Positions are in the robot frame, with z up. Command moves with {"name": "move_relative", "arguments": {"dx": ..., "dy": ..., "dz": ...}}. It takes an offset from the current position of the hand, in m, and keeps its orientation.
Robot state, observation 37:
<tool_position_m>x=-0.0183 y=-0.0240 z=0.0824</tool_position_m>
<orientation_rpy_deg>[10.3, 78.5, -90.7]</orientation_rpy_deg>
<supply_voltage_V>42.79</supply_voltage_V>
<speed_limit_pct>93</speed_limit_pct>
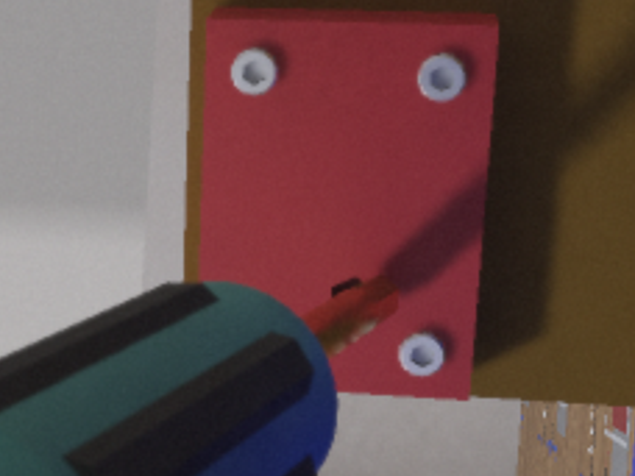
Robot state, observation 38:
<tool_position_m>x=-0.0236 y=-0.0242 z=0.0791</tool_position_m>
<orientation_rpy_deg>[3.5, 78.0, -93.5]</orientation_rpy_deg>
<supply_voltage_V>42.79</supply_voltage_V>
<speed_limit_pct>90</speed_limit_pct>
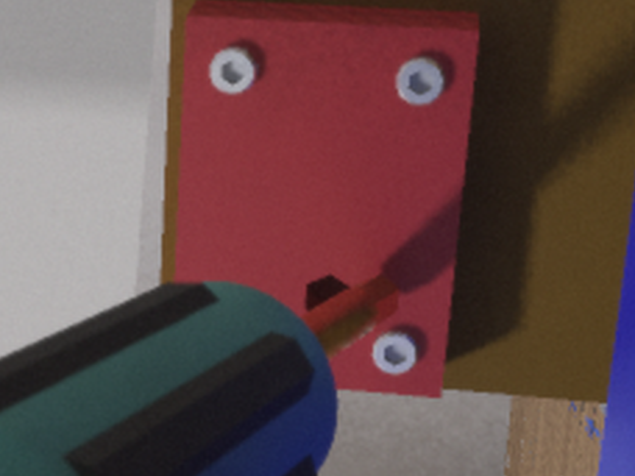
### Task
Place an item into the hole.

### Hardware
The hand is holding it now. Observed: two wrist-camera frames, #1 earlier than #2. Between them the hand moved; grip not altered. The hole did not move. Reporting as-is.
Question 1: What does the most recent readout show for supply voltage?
42.79 V
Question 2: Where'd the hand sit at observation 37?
x=-0.0183 y=-0.0240 z=0.0824
